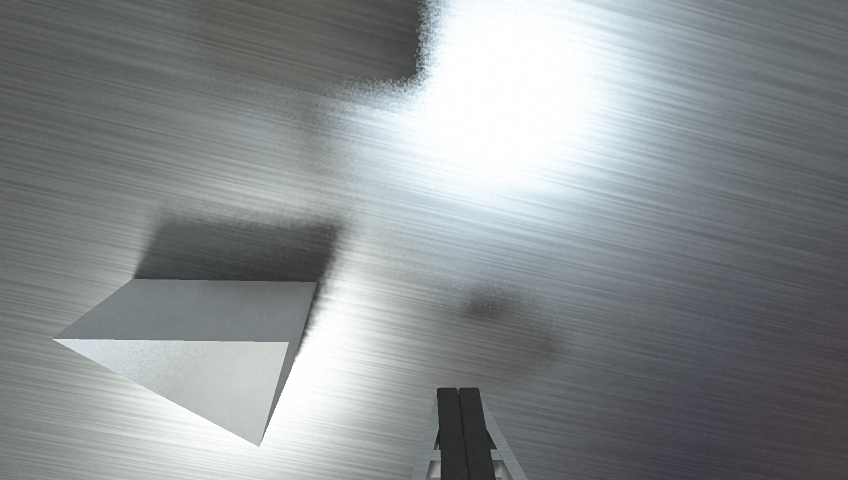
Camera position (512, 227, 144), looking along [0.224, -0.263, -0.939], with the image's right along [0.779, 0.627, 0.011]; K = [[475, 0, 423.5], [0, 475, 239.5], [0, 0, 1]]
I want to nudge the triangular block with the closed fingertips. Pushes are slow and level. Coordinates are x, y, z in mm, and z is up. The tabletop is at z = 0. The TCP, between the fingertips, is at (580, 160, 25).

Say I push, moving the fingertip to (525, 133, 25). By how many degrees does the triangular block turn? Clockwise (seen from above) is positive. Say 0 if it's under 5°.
0
